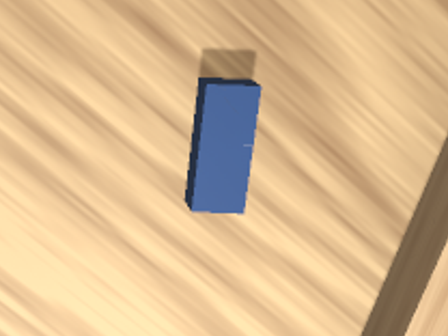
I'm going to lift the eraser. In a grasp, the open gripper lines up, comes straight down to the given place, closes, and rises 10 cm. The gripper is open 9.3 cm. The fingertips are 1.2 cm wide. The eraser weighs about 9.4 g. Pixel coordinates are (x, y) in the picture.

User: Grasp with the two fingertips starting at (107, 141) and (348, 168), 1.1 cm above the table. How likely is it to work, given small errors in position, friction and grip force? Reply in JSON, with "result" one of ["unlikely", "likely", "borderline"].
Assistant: {"result": "borderline"}
